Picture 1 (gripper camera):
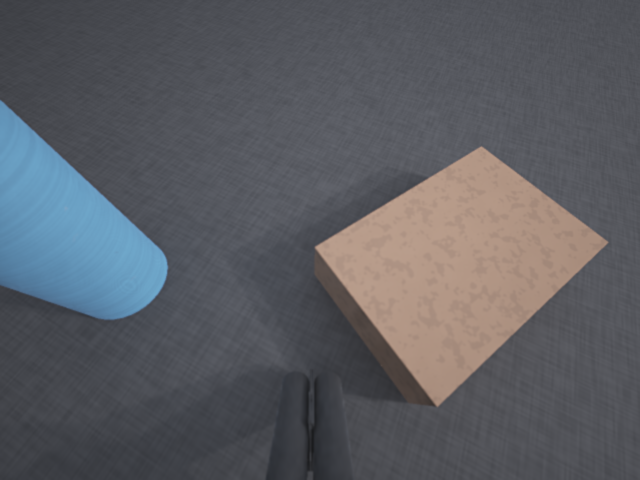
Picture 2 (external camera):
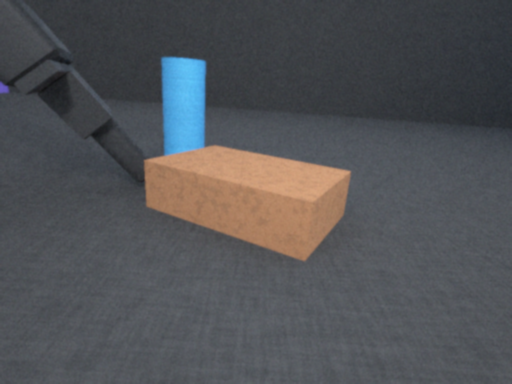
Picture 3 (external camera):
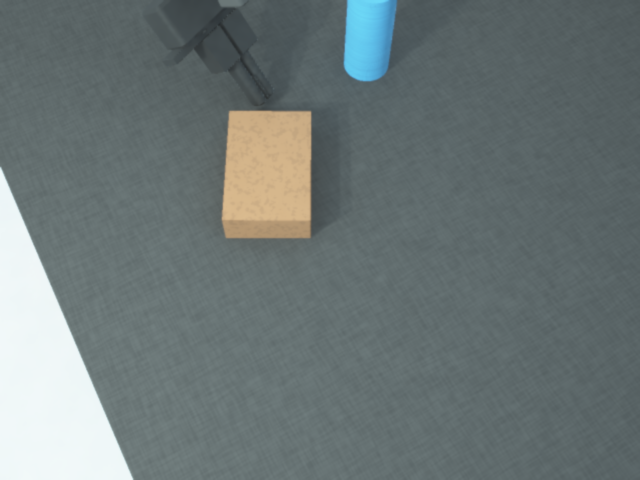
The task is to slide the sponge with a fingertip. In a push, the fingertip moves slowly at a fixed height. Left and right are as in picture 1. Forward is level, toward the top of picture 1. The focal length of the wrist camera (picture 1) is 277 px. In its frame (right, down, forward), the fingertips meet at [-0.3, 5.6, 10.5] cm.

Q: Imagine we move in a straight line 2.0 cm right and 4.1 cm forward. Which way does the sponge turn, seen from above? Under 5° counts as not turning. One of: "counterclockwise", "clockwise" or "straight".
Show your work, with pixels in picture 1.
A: The push goes from [311, 388] to [356, 285].
In picture 1, it goes mostly up.
The center of mass is at [449, 259]. Projected to the push's height, it's at [444, 264].
The push's line passes left of the center of mass.
Pushing up, left of the center of mass, turns it clockwise.
Answer: clockwise

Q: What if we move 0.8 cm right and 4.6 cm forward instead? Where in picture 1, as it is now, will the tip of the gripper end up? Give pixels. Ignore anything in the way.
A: [329, 274]

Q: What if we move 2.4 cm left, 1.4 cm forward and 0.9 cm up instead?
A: [246, 346]

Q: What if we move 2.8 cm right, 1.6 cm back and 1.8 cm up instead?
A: [406, 448]
